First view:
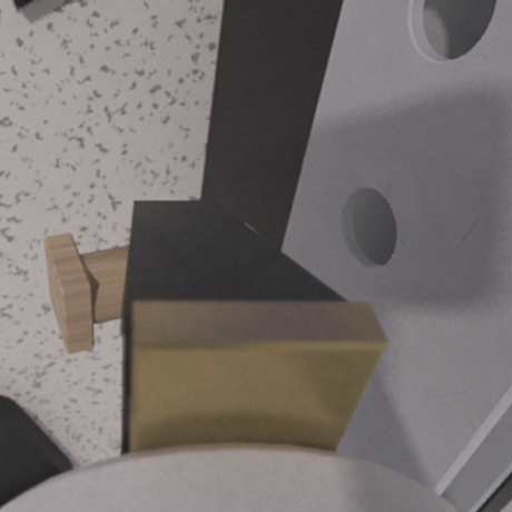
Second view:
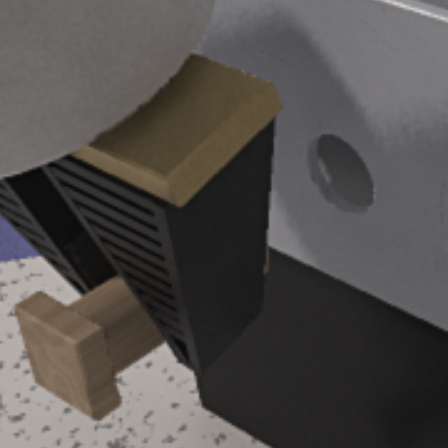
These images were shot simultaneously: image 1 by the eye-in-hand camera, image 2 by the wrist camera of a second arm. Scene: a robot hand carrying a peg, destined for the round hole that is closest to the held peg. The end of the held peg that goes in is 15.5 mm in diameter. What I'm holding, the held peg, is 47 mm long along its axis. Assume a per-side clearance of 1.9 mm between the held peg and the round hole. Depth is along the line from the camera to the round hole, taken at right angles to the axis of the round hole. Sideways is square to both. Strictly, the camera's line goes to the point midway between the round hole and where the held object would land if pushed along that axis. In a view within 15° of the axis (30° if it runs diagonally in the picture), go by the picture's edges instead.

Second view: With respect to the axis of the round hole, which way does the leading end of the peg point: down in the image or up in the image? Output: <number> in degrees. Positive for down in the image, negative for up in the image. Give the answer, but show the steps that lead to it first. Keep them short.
Leading end at (247, 241)
30 mm back along its center line: (130, 316)
If it were straight, that would be at (130, 318)
The difference has a component of 2.7 px up in the image
At about 5.37 px/mm, that's 2.7 / 5.37 = 0.5 mm
Its rear end leans asin(0.5 / 30) = 1° that way, so its leading end points down in the image
=> 1
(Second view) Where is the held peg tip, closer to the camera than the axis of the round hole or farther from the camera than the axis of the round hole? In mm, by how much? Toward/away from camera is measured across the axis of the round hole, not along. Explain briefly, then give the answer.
The second view: leading end at (247, 241), round hole at (339, 174)
The first view: leading end at (255, 255), round hole at (367, 228)
Let g be the gap along the axis, d the offset away from the second view's camera, and s the offset downward in the second view
s ≈ 1.0 mm
In the second view it looks 22.7 mm out along the axis: 0.82 g + 0.58 d = 22.7
In the first view it looks 1.7 mm across the axis (down is positive): -1.0 d - 0.02 s = 1.7
Solving: g = 28.9 mm, d = -1.7 mm
=> closer, 1.7 mm
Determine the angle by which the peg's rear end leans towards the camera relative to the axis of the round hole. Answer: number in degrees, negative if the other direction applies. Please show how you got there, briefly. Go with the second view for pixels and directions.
If it were straight, the peg would be seen about 60° from end-on
It's seen about 59° from end-on
Its rear end leans 60 - 59 = 1° closer to the camera, so its leading end points farther from the camera
=> 1
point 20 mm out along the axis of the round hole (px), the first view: (291, 241)
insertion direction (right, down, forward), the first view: [0.97, -0.17, 0.20]
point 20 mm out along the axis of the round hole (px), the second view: (273, 218)
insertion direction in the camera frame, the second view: [0.62, -0.47, 0.64]
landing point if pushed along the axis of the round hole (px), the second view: (345, 175)
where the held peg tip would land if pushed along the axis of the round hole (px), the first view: (365, 235)
